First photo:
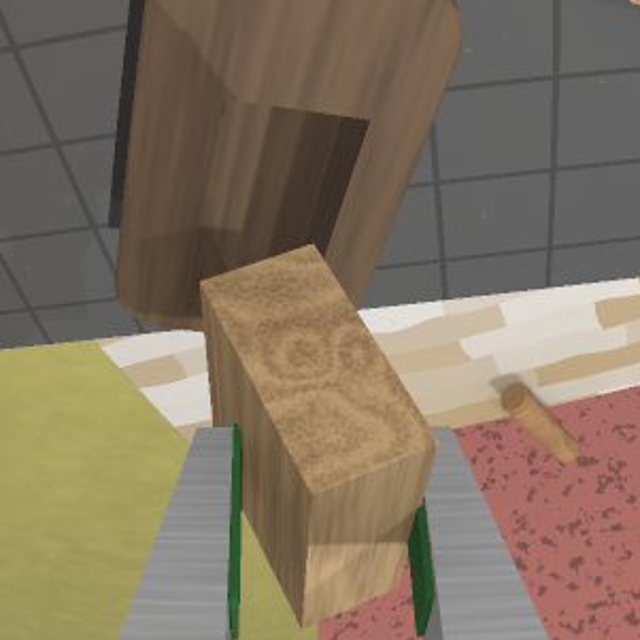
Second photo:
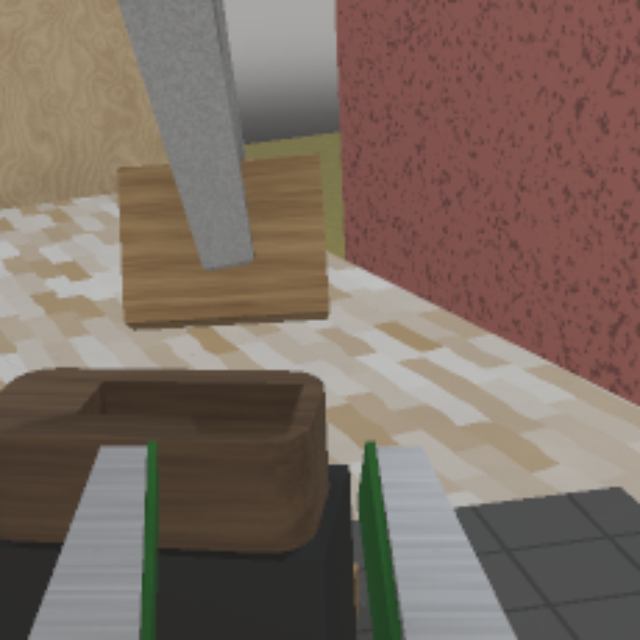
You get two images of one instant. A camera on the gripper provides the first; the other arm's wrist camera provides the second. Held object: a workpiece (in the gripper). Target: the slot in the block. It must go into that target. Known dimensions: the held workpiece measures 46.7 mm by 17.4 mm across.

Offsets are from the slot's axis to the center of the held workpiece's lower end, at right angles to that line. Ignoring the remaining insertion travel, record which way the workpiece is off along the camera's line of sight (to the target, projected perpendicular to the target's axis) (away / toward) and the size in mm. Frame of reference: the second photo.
Toward, 2 mm
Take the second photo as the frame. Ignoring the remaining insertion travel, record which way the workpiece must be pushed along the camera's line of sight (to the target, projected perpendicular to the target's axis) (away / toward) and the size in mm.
Away, 2 mm
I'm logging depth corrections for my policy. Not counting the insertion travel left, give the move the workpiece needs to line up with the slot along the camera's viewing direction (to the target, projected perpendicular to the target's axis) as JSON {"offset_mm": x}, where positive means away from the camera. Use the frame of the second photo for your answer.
{"offset_mm": 2}
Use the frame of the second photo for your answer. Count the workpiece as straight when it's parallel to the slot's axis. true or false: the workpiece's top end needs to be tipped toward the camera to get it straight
true
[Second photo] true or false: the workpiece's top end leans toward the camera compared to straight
false
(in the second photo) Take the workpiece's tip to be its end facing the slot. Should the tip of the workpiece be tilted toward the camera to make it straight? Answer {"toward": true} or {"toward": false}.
{"toward": false}
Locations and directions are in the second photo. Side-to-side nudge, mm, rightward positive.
-10 mm
